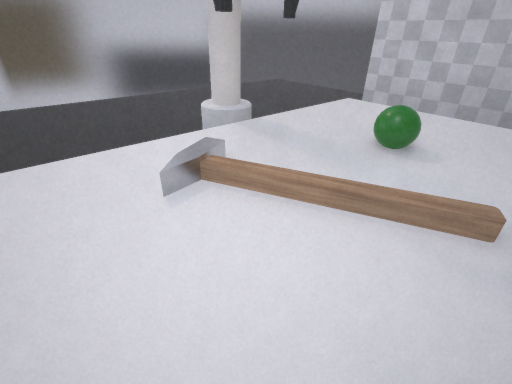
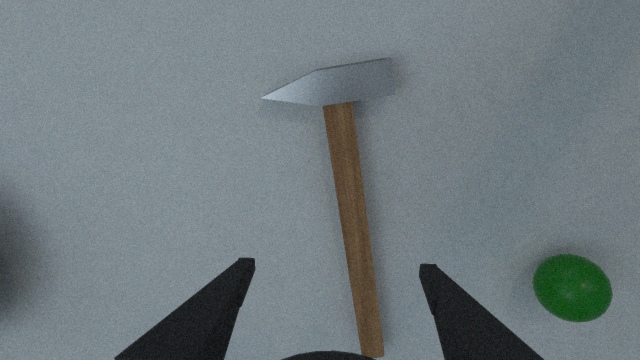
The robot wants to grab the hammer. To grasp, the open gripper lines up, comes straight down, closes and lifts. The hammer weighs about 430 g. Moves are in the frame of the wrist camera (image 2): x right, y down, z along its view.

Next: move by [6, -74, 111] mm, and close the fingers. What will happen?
It's held firmly, and lifts cleanly.

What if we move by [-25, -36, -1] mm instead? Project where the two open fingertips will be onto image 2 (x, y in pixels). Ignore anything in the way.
[203, 191] and [367, 195]

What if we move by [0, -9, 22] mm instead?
[262, 237] and [407, 242]
